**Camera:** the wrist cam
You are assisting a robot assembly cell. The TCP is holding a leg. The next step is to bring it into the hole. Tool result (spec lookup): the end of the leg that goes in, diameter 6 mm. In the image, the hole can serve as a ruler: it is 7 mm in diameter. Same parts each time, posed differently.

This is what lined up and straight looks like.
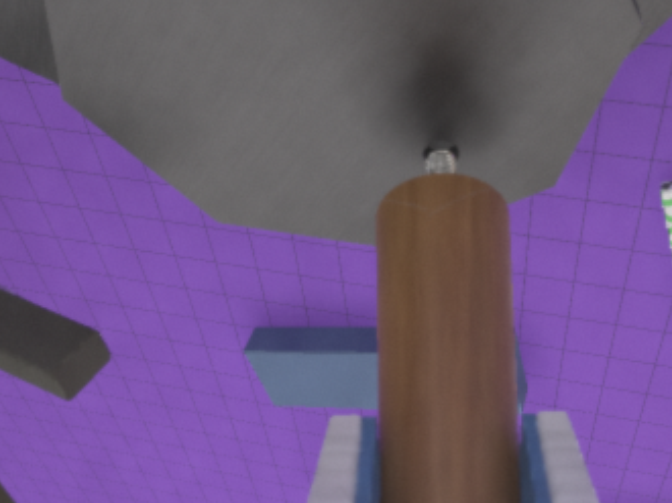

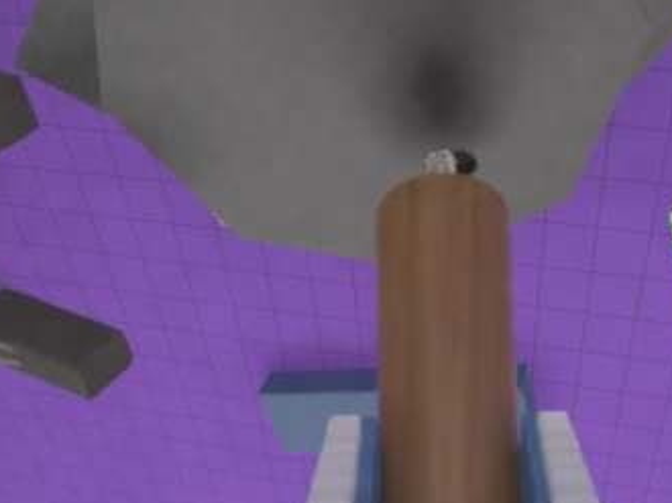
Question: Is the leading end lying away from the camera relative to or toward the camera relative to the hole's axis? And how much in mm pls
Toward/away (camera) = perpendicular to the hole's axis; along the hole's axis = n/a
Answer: 6.1 mm toward
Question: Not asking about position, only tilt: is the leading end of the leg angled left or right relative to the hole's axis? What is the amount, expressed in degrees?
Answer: 1° right
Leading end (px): (441, 159)
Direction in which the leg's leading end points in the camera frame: [-0.02, -0.88, 0.47]

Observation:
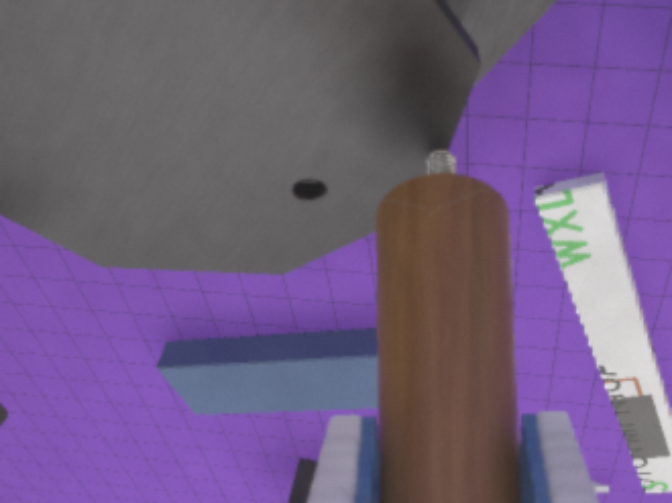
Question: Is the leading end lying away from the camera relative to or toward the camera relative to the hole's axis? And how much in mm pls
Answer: 6.8 mm toward
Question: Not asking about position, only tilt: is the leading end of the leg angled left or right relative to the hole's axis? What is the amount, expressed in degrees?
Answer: 6° right
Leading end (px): (441, 159)
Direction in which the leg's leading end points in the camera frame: [-0.02, -0.88, 0.47]

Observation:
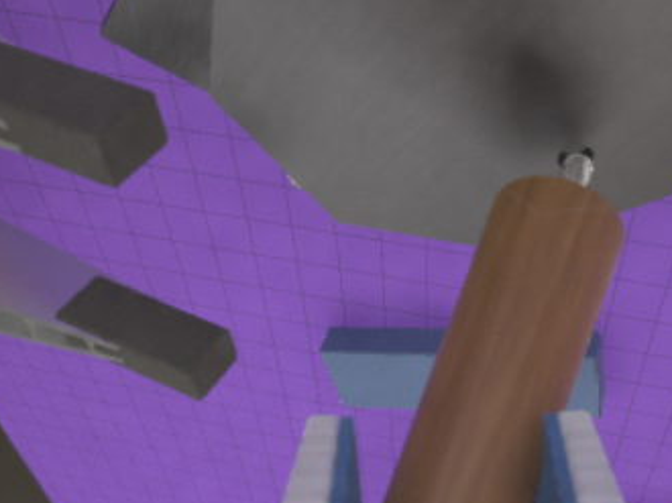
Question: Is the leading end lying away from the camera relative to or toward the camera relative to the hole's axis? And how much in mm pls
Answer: 2.9 mm toward
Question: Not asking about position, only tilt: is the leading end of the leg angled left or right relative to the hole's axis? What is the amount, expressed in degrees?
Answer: 20° right
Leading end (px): (579, 164)
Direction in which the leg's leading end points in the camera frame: [0.33, -0.85, 0.40]

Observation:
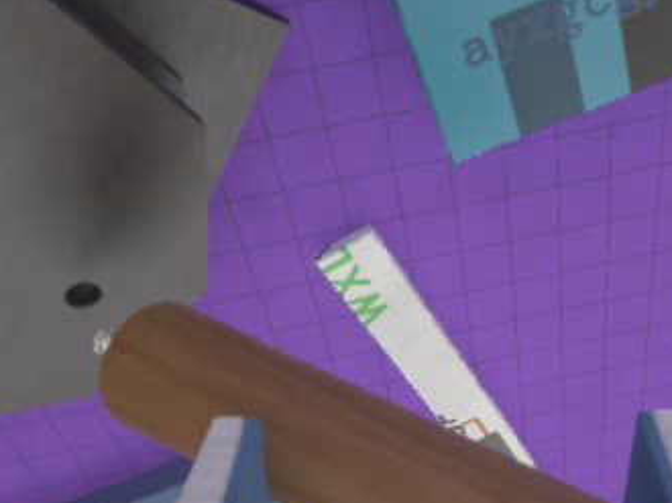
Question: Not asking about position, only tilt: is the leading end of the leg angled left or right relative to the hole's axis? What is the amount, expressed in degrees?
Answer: 29° left
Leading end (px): (105, 341)
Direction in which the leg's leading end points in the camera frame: [-0.82, -0.34, 0.46]

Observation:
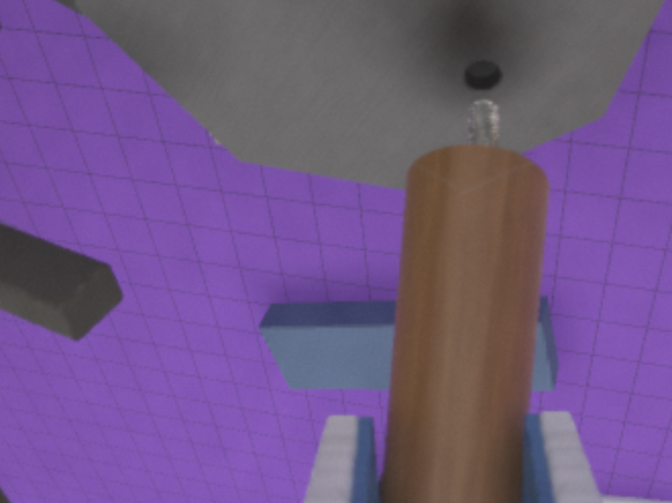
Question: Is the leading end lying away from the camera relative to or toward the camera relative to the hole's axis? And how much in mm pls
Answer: 1.4 mm away
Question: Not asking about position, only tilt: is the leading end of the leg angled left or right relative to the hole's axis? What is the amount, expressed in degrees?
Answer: 8° right
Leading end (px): (484, 109)
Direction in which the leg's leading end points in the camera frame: [0.09, -0.96, 0.26]
